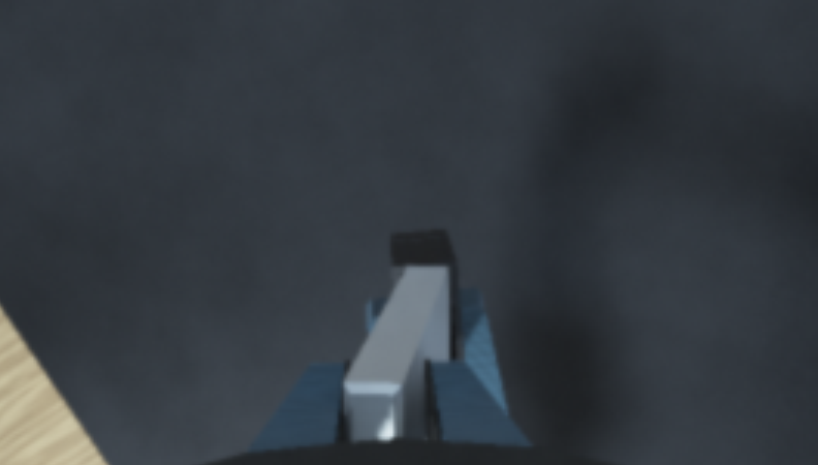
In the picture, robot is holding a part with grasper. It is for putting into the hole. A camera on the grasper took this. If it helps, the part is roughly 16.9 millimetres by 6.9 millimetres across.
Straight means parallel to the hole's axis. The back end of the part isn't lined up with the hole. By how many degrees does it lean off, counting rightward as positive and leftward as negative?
-8°
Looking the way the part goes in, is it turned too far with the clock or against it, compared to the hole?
With it
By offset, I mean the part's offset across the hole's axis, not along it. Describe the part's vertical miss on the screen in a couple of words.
Too far up
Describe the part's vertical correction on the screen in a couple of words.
Move it down
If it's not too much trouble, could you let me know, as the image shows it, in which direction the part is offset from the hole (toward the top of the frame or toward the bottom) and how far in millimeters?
Toward the top of the frame, 1.9 mm
